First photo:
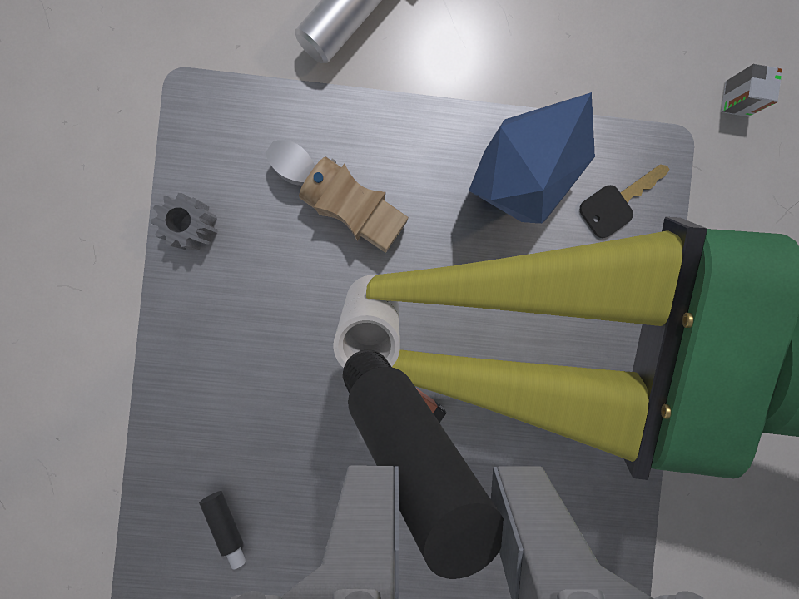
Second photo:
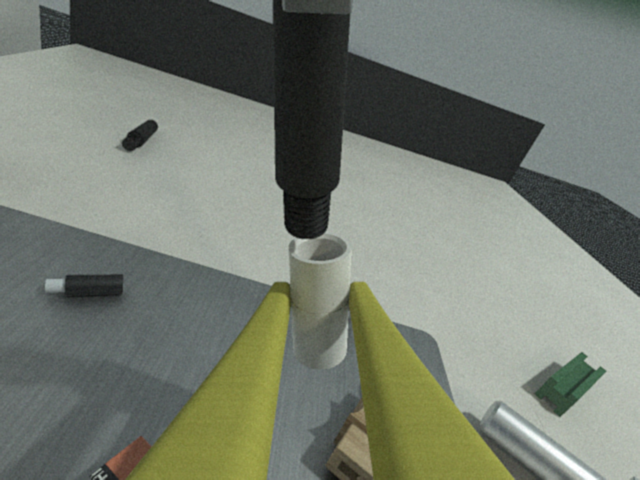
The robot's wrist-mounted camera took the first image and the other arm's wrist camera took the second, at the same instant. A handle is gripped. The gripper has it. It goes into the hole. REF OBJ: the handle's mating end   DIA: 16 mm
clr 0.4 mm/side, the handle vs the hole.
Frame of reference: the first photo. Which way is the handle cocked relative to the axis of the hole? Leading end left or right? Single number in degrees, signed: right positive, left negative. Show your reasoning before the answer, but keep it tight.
Leading end at (365, 370)
50 mm back along its center line: (413, 452)
If it were straight, that would be at (354, 463)
The difference has a component of 57.6 px right
At about 4.14 px/mm, that's 57.6 / 4.14 = 13.9 mm
Its back end leans asin(13.9 / 50) = 16° that way, so its leading end points left
Final answer: -16
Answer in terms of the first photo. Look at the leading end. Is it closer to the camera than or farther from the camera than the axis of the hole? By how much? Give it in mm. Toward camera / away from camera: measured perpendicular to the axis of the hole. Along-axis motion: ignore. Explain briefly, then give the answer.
The first photo: leading end at (365, 370), hole at (366, 346)
The second photo: leading end at (306, 224), hole at (320, 246)
Let g be the gap along the axis, d the offset away from the first photo's camera, and s the offset to the right in the first photo
s ≈ 0.6 mm
In the first photo it looks 7.9 mm out along the axis: 0.4 g + 0.92 d = 7.9
In the second photo it looks 7.6 mm out along the axis: 0.86 g + 0.04 d - 0.51 s = 7.6
Solving: g = 9.0 mm, d = 4.7 mm
Final answer: farther, 4.7 mm
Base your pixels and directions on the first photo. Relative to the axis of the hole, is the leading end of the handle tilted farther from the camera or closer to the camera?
farther
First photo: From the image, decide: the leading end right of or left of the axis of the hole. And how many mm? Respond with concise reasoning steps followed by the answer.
Leading end at (365, 370), hole at (366, 346)
Gap along the axis ≈ 8.9 mm
Pushed straight in, it lands at (366, 359)
Its miss has a component of 1.6 px right
Scale that way ≈ 2.89 px/mm
Offset = 1.6 / 2.89 = 0.6 mm
Final answer: right, 0.6 mm
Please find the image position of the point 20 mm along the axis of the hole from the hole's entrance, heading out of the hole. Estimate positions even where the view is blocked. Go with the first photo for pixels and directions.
(363, 372)
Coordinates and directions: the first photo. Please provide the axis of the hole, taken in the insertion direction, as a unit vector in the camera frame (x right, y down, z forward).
[-0.01, -0.31, 0.95]
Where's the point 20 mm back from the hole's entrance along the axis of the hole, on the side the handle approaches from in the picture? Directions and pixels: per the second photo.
(320, 195)
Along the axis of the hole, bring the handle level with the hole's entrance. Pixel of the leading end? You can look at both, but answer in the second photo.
(306, 246)
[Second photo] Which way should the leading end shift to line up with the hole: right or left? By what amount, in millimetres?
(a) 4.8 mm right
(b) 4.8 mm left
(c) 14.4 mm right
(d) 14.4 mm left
a
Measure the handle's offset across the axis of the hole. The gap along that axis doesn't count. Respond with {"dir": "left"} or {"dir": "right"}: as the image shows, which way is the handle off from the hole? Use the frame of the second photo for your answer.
{"dir": "left"}
